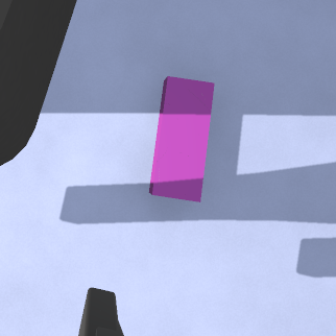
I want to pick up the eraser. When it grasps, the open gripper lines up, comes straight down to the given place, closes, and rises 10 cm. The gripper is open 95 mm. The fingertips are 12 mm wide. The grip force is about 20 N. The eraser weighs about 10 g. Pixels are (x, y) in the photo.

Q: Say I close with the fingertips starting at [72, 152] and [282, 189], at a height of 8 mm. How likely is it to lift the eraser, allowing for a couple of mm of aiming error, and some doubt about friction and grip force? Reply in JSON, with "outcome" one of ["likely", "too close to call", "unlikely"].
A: {"outcome": "likely"}
